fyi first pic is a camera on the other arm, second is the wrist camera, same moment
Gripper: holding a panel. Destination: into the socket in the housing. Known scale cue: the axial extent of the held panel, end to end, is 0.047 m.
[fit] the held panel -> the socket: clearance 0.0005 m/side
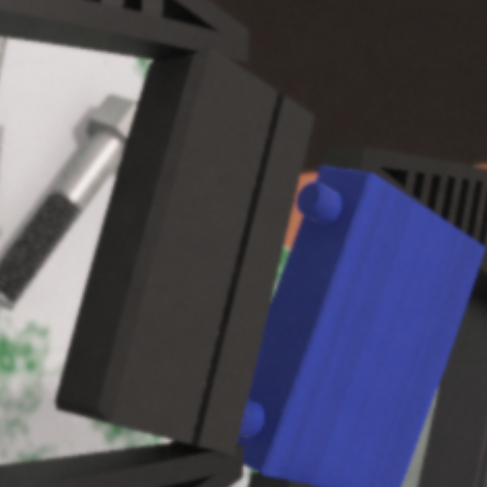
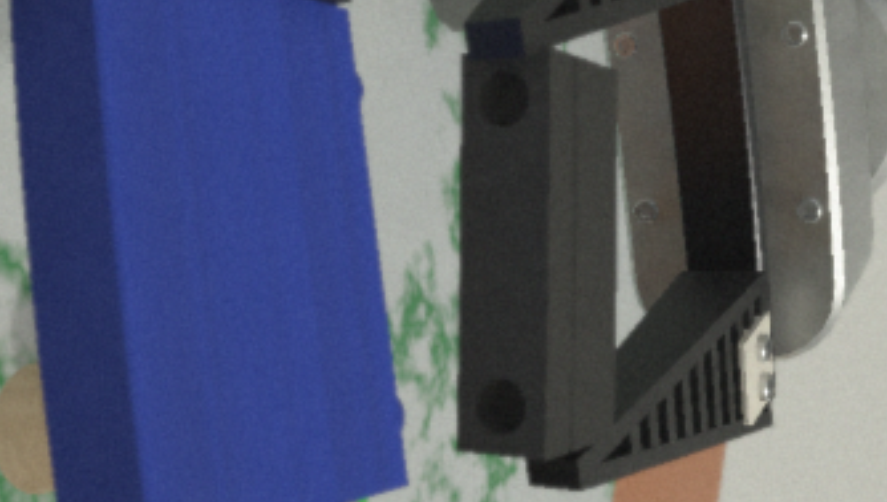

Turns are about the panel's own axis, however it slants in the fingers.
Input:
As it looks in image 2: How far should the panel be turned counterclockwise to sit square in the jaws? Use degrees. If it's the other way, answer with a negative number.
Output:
-9.5
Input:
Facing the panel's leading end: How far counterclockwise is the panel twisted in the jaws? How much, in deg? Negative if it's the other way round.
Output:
-9.5
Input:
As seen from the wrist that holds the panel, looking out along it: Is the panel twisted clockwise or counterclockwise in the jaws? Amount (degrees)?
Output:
Counterclockwise, 9.5°
